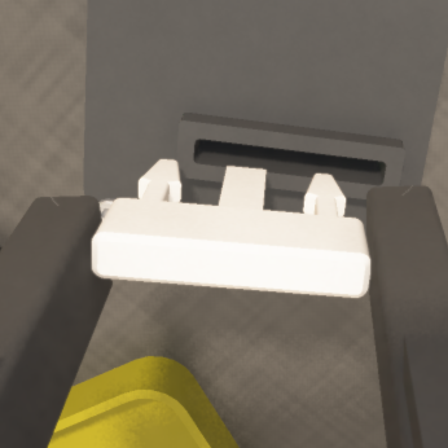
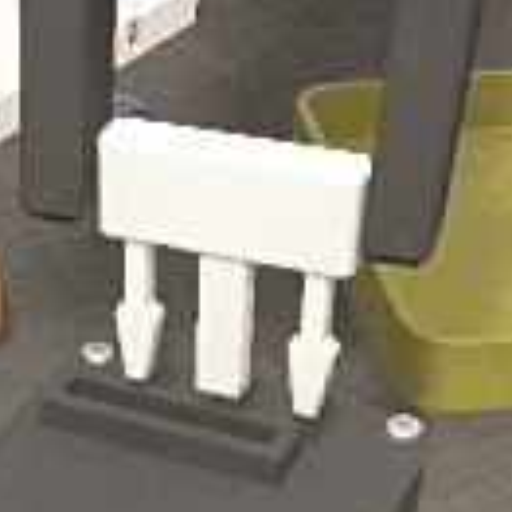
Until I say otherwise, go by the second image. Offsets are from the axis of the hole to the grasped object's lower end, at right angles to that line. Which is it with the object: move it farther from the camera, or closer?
Move it farther from the camera, 0.8 mm.

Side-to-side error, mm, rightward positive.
8.3 mm

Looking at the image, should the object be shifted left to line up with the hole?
Yes

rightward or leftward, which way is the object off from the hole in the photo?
rightward

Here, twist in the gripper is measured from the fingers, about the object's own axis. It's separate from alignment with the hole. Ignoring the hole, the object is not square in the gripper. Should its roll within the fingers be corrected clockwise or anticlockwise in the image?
Anticlockwise
